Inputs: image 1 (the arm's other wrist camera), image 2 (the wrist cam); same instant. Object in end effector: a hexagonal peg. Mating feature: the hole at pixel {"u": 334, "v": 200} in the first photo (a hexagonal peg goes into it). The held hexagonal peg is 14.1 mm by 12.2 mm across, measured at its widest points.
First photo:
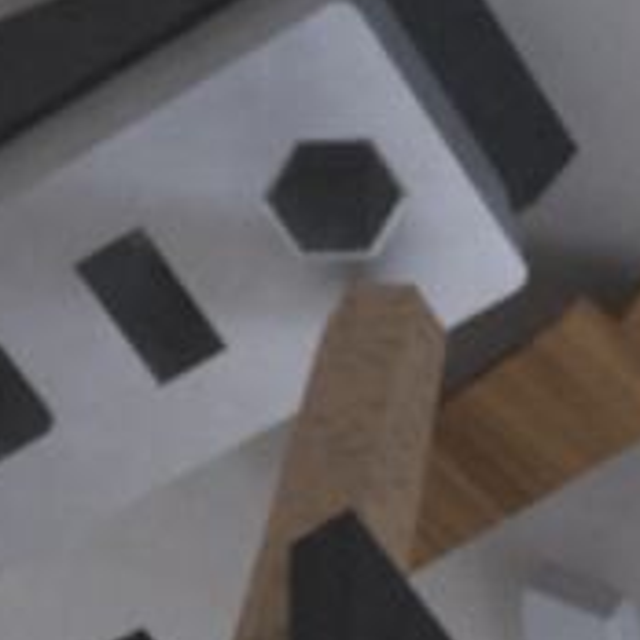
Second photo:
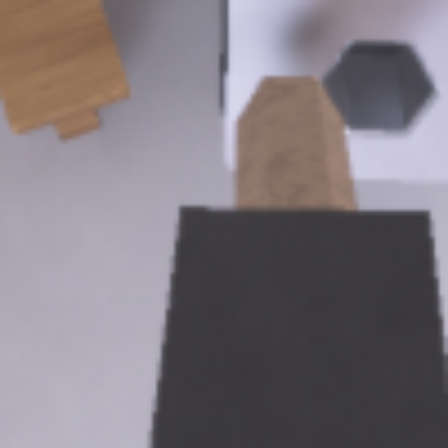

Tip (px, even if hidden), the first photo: x=384, y=329
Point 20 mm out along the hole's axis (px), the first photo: x=337, y=269
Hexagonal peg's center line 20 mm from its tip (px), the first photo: x=364, y=418
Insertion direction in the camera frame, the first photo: [0.07, -0.39, 0.92]
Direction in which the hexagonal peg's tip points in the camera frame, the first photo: [0.20, -0.43, 0.88]
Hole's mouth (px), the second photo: x=378, y=89
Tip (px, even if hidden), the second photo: x=289, y=119
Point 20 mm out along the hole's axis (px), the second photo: x=383, y=162
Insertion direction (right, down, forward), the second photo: [0.07, -0.39, 0.92]
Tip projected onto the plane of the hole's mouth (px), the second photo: x=290, y=78
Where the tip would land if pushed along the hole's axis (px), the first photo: x=381, y=287
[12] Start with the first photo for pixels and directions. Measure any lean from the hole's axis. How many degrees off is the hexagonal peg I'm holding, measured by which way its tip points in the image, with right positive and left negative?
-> 8.2°
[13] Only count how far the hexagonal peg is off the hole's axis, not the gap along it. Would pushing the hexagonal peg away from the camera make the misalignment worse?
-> Yes
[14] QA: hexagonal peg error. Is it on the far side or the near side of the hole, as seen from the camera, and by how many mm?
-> Far side, 11.2 mm
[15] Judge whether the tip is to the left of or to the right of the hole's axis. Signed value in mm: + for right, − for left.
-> 4.7
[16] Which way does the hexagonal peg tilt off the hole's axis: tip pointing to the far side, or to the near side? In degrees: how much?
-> 2.1° to the near side
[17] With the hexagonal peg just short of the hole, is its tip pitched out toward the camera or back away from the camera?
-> Out toward the camera
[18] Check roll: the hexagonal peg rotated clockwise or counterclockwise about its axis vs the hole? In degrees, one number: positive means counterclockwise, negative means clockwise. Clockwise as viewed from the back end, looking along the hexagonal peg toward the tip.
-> 1.6
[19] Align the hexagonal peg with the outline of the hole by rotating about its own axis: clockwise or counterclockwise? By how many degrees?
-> 1.6° clockwise
